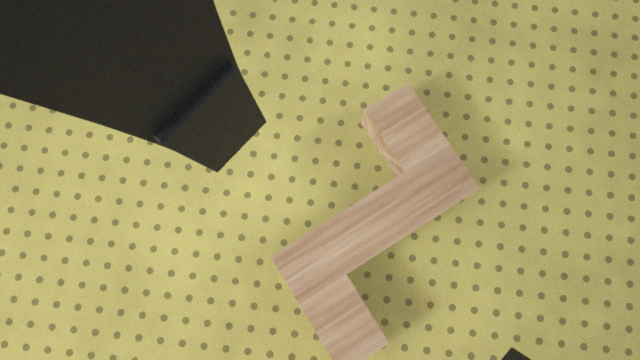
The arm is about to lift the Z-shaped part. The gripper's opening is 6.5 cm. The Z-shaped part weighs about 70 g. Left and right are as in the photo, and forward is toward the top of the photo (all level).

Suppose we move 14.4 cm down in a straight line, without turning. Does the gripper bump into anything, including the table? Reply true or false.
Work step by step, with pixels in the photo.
Path of the gripper's tip: [360, 257] to [334, 235]
Height above the table: 13.7 cm to -0.6 cm
After 13.8 cm, a finger hits the table at [388, 269].
Answer: true
